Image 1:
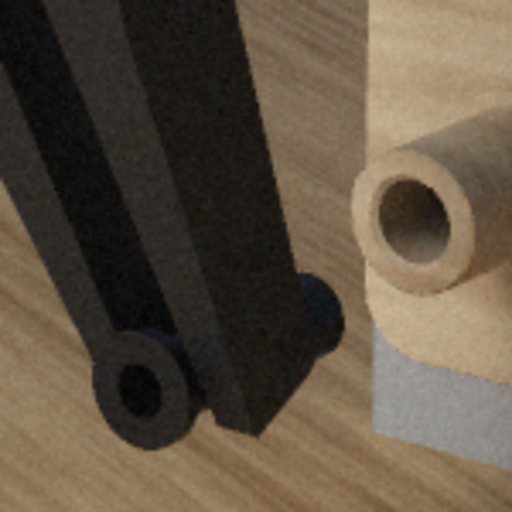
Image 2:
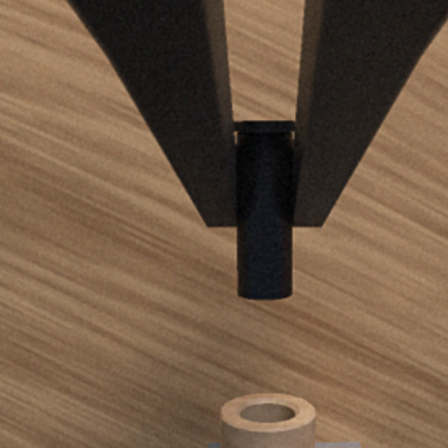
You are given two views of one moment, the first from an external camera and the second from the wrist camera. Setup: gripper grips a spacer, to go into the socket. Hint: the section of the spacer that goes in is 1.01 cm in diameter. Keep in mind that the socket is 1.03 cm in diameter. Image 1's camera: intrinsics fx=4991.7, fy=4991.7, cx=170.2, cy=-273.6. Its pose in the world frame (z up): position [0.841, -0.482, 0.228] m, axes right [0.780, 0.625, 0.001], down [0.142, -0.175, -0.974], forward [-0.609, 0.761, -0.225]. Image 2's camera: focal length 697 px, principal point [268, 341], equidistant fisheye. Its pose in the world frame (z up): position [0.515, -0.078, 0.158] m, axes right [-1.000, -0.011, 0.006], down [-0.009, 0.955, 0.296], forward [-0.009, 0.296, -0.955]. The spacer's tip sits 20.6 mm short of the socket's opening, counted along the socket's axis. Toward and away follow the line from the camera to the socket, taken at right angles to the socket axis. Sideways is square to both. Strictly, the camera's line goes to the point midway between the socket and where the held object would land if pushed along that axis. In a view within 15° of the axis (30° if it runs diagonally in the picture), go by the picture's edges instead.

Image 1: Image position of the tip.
[309, 314]
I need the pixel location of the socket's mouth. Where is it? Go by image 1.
[410, 223]
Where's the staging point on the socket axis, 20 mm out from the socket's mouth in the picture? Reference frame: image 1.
[309, 267]
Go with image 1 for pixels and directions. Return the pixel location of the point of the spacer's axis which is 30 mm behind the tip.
[147, 387]
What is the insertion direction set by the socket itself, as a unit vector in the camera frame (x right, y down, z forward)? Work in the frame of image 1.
[0.62, -0.18, 0.77]
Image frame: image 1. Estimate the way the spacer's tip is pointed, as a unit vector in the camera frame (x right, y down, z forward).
[0.62, -0.18, 0.77]
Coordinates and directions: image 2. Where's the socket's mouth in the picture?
[267, 409]
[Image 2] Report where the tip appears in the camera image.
[264, 293]
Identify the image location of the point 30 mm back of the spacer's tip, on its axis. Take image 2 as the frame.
[264, 128]
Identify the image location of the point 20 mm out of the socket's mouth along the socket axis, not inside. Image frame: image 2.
[267, 304]
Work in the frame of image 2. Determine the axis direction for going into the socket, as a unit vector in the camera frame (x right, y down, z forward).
[0.00, 0.96, 0.30]
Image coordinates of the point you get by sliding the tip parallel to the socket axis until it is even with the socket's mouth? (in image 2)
[265, 399]
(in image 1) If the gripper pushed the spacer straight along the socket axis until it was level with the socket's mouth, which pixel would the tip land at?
[413, 268]
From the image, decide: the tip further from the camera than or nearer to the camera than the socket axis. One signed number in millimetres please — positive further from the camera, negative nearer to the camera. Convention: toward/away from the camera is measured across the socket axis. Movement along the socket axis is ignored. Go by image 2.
5.4
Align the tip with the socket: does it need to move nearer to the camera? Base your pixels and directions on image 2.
Yes
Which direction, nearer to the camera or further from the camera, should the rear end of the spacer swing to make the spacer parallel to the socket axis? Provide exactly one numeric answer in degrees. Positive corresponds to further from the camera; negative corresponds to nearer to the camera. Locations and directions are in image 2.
0
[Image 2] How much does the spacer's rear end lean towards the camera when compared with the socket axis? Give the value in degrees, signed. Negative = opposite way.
0
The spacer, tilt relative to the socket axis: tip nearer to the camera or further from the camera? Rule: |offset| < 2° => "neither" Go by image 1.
neither
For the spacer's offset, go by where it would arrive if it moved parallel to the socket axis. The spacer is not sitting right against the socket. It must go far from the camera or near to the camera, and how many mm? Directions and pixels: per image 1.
Near to the camera, by 2.4 mm.
